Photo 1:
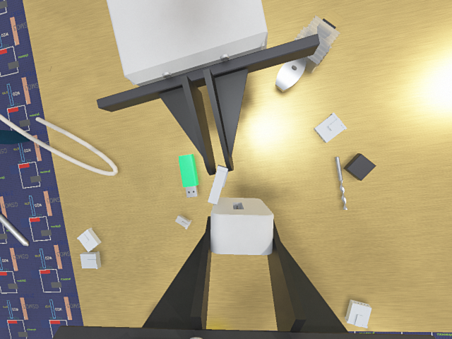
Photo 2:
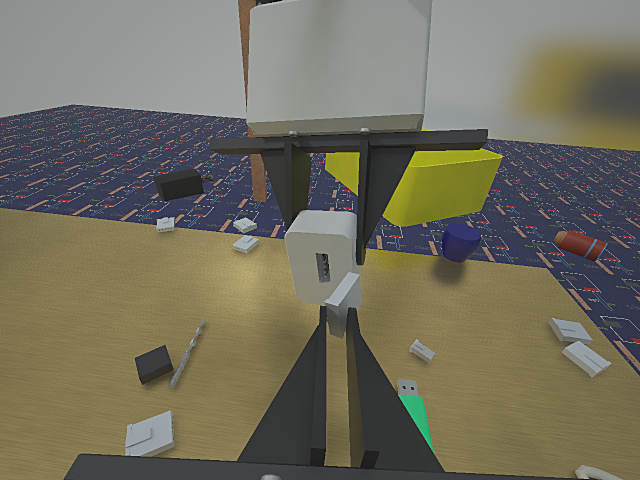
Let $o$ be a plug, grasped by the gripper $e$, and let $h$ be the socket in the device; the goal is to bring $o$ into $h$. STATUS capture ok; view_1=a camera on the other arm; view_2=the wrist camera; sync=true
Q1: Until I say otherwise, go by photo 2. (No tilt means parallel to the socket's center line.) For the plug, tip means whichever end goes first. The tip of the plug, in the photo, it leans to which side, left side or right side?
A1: right
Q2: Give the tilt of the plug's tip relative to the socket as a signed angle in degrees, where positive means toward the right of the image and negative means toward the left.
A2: +14.6°
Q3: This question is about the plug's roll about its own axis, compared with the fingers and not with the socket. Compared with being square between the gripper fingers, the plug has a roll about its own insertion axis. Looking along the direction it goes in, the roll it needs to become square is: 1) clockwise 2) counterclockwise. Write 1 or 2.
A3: 1
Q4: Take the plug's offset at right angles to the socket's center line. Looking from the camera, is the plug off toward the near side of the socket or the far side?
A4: Far side
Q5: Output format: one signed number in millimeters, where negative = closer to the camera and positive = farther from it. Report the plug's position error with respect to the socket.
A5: 4.0
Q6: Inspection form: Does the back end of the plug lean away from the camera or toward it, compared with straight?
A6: The back end leans 4.1° away from the camera.
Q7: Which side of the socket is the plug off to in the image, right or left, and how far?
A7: Right, 17.1 mm
